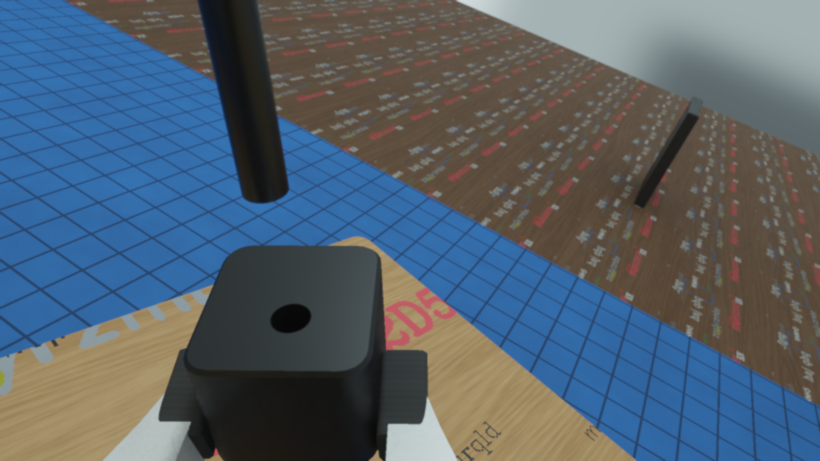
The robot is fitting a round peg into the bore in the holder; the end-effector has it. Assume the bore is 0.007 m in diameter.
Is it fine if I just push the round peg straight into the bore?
Yes. It's lined up and straight, so guide it straight in.
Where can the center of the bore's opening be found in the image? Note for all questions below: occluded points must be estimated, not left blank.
x=290, y=318
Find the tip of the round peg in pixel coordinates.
x=265, y=190
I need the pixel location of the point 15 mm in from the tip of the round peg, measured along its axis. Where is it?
x=246, y=92
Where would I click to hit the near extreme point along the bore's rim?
x=293, y=332
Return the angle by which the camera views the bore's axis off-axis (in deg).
45°
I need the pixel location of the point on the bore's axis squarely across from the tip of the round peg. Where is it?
x=265, y=190
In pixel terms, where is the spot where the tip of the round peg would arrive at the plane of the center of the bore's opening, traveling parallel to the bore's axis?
x=290, y=318
